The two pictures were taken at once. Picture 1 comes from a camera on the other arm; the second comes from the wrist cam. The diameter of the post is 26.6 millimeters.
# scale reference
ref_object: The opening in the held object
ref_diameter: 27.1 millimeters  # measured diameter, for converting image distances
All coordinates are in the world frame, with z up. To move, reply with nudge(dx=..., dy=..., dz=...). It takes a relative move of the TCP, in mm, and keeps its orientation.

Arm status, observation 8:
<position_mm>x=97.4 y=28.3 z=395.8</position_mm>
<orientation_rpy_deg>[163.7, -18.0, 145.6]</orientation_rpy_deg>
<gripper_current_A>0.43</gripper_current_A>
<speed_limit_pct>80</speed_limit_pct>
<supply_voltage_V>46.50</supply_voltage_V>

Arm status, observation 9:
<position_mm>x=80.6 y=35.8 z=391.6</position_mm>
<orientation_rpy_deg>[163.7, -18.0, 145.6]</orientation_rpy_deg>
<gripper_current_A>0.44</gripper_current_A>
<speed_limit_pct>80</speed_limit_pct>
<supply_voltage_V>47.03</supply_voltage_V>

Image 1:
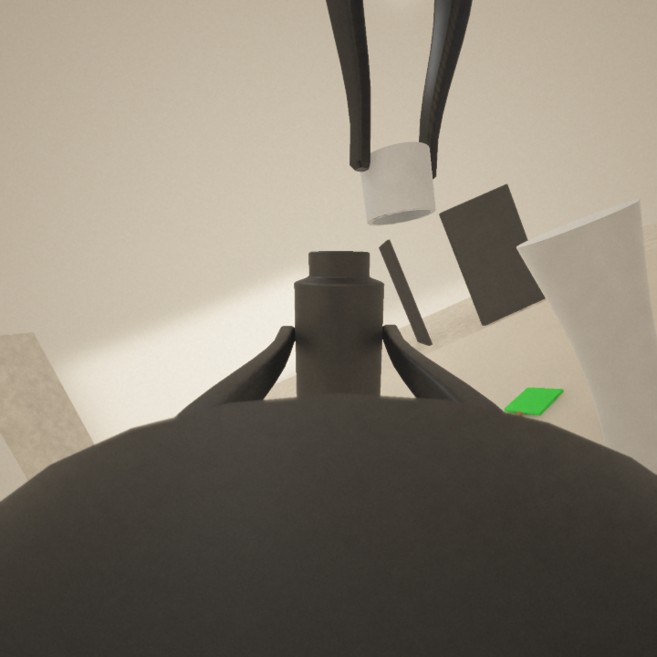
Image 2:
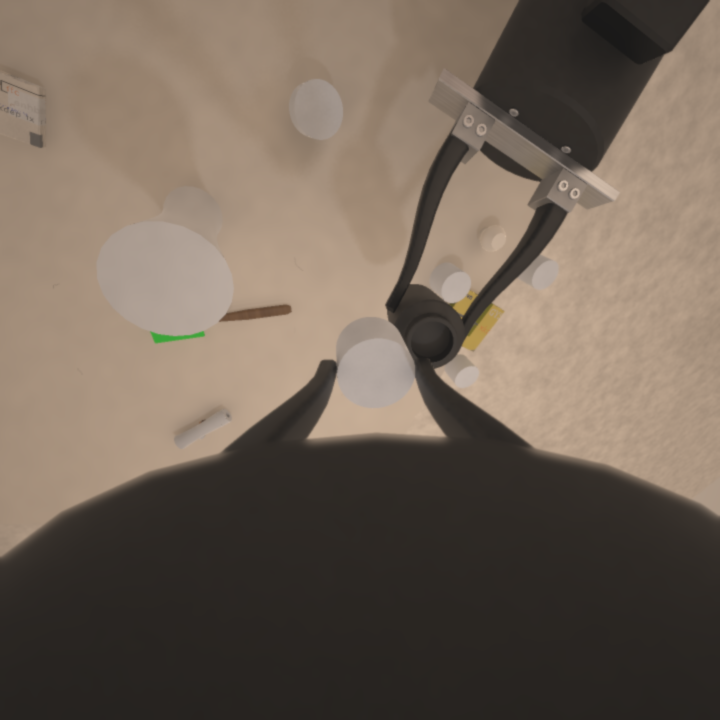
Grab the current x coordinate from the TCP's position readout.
80.6 mm
